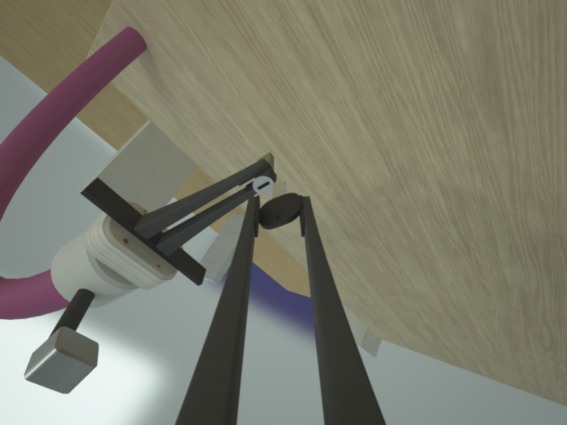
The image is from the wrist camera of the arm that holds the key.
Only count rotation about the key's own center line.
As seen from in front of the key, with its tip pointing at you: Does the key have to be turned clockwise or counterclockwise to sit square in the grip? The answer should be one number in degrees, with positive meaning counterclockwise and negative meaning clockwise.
24
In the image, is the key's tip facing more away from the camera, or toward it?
away
